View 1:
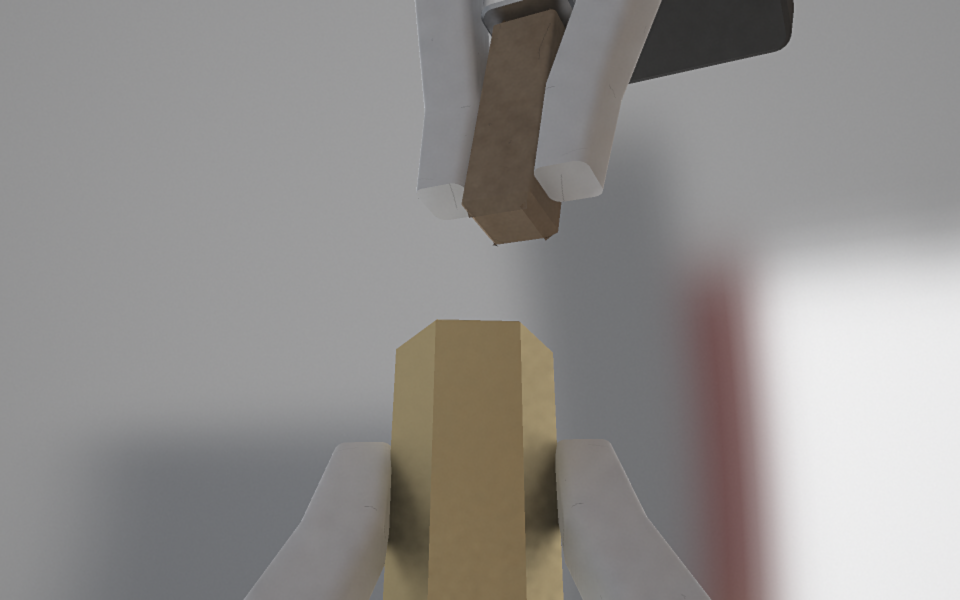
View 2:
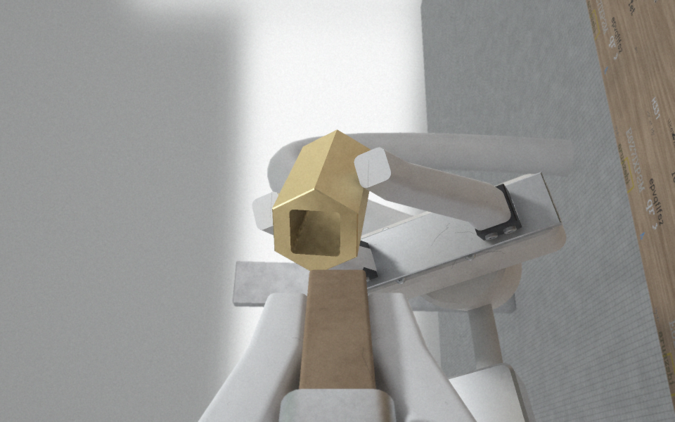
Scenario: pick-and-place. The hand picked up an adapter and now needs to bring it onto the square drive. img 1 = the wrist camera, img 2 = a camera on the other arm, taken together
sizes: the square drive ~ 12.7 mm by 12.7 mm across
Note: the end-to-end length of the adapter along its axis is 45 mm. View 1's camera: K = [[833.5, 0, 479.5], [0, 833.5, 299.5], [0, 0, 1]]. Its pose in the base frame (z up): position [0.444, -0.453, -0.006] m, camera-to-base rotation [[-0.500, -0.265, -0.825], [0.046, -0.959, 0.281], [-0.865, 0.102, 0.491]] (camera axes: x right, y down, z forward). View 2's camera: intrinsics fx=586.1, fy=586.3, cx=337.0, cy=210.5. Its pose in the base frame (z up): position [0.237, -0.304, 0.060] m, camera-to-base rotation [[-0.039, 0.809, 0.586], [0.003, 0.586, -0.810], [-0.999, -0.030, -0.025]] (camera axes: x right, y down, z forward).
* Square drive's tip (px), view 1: (508, 227)
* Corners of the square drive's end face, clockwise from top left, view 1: (466, 215), (524, 205), (550, 240), (494, 247)
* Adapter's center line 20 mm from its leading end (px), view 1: (474, 469)
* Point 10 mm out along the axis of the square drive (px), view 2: (337, 268)
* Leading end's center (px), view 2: (315, 233)
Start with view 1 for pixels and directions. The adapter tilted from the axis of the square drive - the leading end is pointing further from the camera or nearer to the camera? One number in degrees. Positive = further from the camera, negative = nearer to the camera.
1
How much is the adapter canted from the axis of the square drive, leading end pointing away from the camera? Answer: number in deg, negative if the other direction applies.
1
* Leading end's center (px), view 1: (474, 349)
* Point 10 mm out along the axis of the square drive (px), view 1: (501, 280)
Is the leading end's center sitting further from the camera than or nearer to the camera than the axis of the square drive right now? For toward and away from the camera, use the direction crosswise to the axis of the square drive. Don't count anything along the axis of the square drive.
Further
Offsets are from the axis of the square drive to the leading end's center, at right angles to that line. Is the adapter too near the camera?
No
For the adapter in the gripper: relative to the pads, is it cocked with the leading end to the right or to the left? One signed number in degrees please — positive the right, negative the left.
1
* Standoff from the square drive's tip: 19.4 mm
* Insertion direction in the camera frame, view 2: [0.00, 0.40, -0.91]
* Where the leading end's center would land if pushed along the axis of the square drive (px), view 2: (312, 270)
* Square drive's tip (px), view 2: (337, 289)
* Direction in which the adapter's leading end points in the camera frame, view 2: [-0.13, 0.45, -0.88]
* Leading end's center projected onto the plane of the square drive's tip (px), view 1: (490, 247)
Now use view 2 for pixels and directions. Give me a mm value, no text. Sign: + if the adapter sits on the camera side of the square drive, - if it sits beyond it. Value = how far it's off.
4.7
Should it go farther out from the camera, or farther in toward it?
Farther out from the camera, 4.7 mm.
